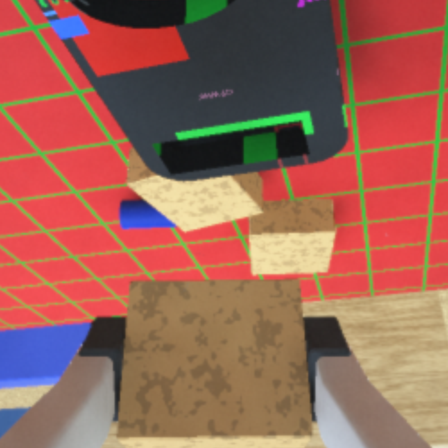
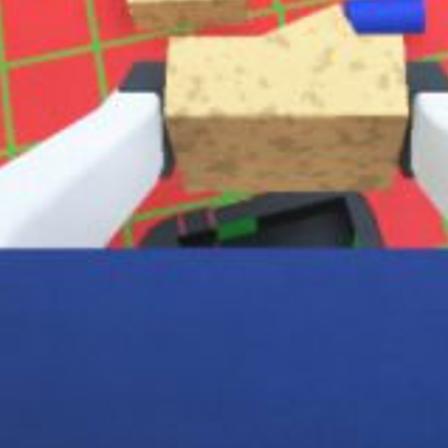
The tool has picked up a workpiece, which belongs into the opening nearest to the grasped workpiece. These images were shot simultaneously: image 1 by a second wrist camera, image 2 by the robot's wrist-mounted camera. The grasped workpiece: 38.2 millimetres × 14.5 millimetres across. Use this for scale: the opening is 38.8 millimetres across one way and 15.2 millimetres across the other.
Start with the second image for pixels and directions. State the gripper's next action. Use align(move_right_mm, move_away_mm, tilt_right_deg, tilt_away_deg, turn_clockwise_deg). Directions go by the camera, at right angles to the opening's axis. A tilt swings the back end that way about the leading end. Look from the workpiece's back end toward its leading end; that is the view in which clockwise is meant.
align(-4.6, -5.7, 0, 0, -14)
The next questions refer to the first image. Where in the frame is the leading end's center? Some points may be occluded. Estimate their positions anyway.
[215, 291]
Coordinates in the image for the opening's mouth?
[232, 149]
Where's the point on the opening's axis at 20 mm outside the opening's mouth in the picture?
[233, 216]
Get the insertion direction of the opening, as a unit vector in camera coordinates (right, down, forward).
[-0.01, -0.83, 0.55]
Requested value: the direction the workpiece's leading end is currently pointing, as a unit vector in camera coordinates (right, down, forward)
[-0.01, -0.83, 0.56]
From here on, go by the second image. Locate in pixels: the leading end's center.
[288, 156]
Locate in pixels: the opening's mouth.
[269, 247]
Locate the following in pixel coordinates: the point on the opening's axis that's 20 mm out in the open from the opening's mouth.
[267, 216]
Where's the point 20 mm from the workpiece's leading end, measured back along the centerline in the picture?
[286, 110]
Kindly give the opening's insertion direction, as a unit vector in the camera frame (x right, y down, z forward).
[0.01, 0.48, 0.88]
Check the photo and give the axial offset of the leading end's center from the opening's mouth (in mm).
37
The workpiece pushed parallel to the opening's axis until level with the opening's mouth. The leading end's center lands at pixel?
[289, 221]
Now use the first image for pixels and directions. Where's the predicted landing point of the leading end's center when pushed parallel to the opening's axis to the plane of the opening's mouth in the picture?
[215, 162]
